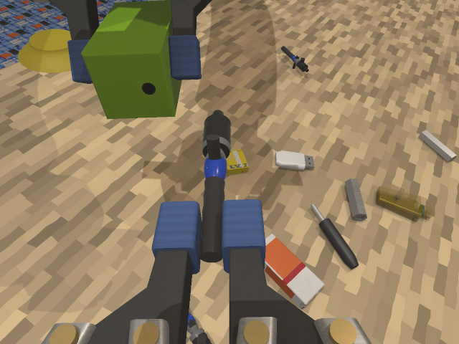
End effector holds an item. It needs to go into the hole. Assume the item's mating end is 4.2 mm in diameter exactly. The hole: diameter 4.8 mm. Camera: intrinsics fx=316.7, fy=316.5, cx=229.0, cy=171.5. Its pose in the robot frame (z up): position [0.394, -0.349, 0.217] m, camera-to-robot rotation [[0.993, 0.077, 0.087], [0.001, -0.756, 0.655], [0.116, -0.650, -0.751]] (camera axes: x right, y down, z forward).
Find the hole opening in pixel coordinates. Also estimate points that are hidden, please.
[148, 88]
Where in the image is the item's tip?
[218, 114]
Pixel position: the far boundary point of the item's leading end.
[216, 118]
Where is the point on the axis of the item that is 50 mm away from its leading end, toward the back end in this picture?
[212, 229]
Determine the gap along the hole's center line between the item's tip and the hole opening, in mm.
1.3 mm
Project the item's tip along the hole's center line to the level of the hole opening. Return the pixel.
[218, 112]
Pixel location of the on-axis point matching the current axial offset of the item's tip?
[148, 90]
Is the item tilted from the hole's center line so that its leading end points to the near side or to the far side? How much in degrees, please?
near side, 1.4°
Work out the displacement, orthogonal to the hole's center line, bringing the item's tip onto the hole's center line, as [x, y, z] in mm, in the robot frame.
[-25.2, 0.3, 7.2]
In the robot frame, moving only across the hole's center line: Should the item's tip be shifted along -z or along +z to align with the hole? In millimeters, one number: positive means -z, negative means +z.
-7.2
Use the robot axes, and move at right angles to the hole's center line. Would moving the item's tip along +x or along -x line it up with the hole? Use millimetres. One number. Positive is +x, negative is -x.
-25.2
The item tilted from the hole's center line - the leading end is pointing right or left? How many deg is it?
right, 0.3°
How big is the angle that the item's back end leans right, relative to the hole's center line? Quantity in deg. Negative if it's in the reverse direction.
-0.3
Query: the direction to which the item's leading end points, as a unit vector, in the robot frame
[0.01, 1.00, -0.02]
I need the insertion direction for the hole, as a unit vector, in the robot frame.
[0.00, 1.00, -0.04]
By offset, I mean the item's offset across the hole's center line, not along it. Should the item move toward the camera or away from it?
toward
